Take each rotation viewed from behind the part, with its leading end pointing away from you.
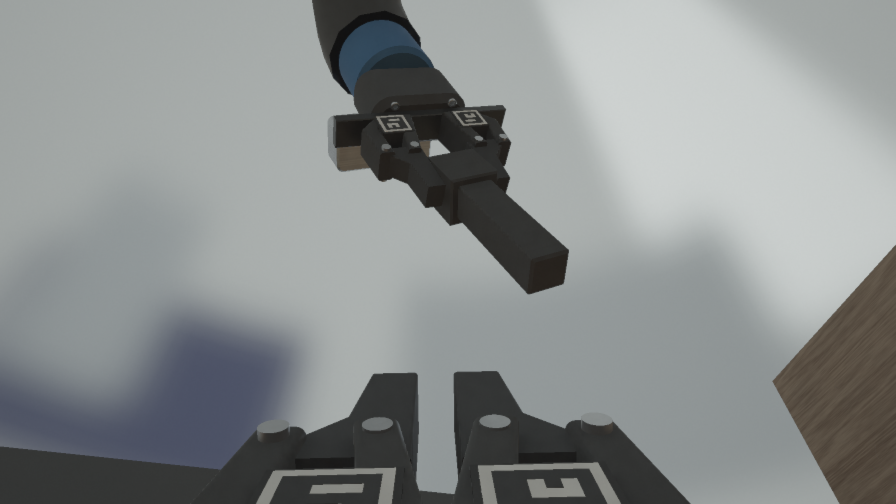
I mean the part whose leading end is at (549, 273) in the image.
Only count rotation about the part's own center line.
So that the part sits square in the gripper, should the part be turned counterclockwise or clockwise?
counterclockwise
